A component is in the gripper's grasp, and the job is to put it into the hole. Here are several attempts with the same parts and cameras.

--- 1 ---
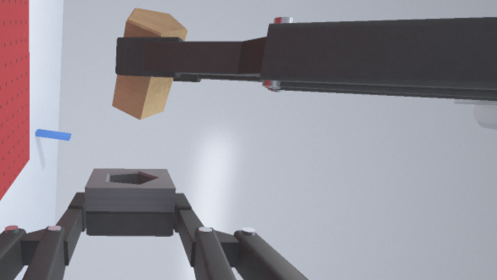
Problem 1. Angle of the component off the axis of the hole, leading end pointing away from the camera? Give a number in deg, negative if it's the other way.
29
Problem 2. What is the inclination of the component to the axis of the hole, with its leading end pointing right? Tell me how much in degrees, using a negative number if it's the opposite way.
-11
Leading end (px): (136, 105)
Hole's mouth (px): (130, 177)
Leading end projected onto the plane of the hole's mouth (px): (135, 178)

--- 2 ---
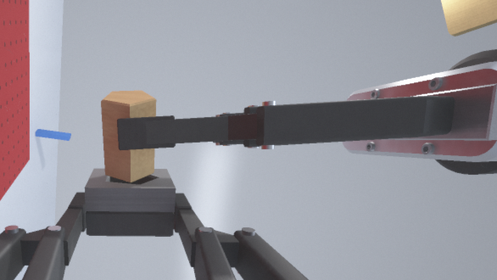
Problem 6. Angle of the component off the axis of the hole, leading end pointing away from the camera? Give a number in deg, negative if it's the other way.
14
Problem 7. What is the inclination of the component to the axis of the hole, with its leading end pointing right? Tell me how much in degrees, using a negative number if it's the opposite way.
1
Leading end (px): (129, 171)
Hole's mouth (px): (130, 177)
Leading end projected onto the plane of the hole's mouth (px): (129, 177)

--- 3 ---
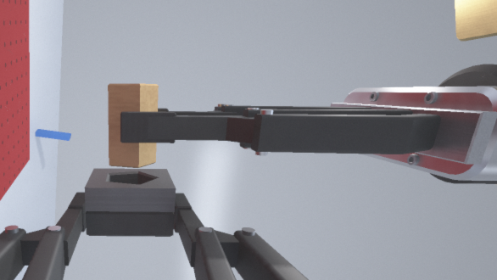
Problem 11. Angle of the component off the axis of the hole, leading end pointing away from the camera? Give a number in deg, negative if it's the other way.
0
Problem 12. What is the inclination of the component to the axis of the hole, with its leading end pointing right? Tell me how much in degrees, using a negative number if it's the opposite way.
0
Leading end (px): (130, 163)
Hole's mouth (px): (130, 177)
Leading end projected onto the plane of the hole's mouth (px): (130, 177)

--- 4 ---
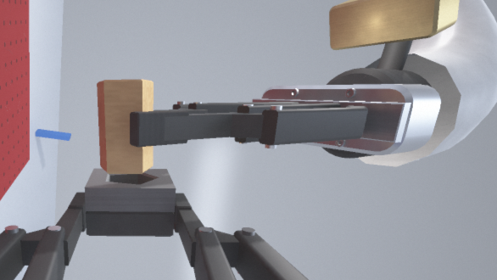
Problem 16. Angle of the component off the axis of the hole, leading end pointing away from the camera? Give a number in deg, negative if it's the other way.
-1
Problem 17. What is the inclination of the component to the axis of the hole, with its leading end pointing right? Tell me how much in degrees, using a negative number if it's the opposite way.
1
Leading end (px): (126, 169)
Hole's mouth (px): (130, 177)
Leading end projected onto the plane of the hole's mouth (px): (126, 186)

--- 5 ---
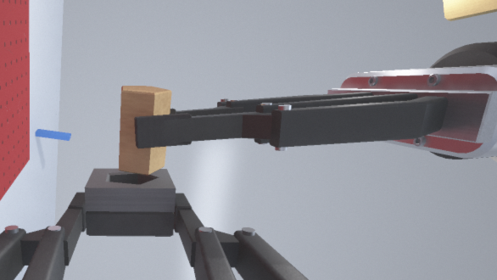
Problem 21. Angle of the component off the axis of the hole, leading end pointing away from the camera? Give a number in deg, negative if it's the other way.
8
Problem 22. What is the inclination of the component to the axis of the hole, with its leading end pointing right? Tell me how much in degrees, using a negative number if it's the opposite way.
-2
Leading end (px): (139, 166)
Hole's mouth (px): (130, 177)
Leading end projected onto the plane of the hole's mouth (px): (138, 177)

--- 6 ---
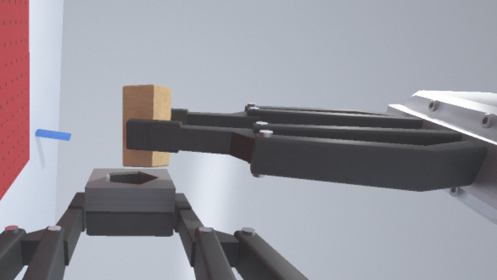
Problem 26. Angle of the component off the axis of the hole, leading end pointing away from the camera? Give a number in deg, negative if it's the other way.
-8
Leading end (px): (143, 165)
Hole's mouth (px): (130, 177)
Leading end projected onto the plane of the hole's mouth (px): (143, 177)

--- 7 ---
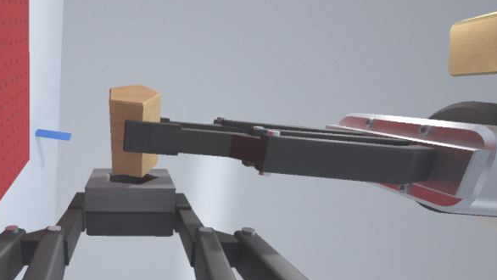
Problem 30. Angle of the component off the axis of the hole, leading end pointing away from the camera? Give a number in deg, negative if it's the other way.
20
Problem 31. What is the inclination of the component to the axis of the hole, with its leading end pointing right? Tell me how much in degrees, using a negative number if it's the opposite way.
1
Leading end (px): (132, 165)
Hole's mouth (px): (130, 177)
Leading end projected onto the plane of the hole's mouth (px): (132, 175)

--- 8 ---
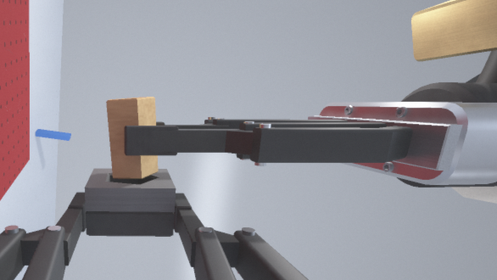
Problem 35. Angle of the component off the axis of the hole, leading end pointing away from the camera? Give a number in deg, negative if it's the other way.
0
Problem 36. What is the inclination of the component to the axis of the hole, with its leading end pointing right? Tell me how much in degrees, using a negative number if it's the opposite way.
4
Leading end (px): (133, 174)
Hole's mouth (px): (130, 177)
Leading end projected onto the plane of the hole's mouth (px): (133, 175)
